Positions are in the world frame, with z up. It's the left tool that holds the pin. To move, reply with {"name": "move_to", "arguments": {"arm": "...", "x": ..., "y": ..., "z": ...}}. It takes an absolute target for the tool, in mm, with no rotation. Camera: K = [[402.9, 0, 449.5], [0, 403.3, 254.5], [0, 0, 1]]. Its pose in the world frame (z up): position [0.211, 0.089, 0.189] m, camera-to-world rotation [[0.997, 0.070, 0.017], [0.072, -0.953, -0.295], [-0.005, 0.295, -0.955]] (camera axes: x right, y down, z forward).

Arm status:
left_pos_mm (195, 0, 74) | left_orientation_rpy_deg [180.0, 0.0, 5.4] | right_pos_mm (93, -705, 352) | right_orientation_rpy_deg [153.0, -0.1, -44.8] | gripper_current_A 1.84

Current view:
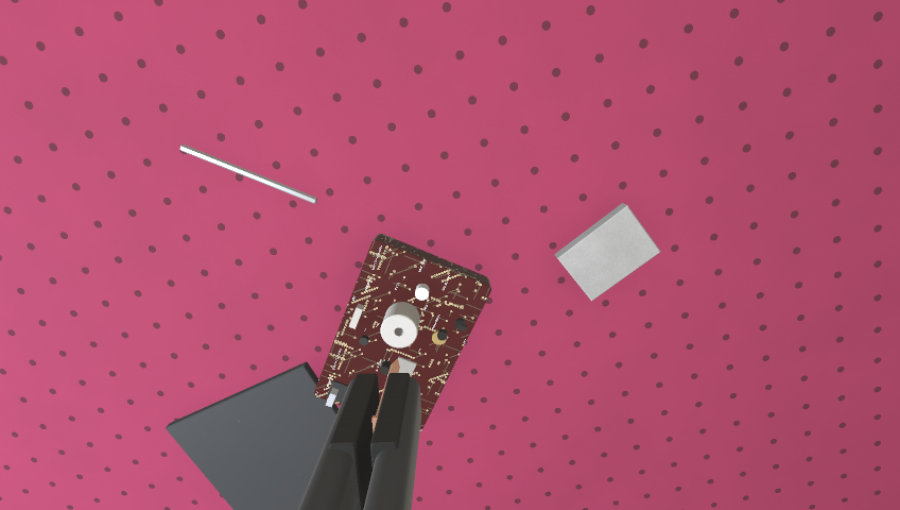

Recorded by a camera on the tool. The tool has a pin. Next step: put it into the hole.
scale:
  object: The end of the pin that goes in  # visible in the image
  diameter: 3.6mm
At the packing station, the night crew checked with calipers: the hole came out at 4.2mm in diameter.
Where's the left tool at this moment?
(195, 0, 74)
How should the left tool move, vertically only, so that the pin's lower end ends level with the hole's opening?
{"name": "move_to", "arguments": {"arm": "left", "x": 195, "y": 0, "z": 52}}
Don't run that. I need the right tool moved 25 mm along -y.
{"name": "move_to", "arguments": {"arm": "right", "x": 93, "y": -730, "z": 352}}
